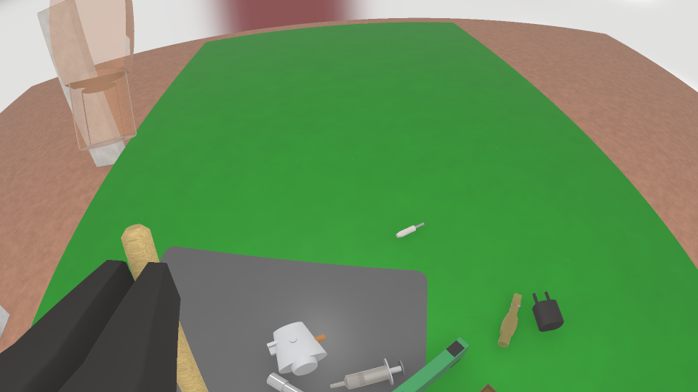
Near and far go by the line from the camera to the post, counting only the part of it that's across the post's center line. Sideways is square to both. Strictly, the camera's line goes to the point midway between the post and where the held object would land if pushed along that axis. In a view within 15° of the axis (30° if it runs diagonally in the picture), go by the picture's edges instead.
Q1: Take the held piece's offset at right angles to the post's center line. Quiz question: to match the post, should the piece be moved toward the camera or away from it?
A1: Away from it

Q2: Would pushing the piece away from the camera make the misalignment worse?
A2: No

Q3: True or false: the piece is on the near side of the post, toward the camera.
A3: True

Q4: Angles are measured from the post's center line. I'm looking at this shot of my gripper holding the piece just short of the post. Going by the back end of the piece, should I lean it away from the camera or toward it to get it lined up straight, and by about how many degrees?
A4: Toward the camera, 6.7°

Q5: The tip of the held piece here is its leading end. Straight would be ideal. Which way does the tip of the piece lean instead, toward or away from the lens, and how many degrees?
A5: Toward the lens, 6.7°

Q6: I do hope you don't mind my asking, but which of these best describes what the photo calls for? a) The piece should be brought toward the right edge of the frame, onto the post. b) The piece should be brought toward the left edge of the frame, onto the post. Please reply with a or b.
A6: a
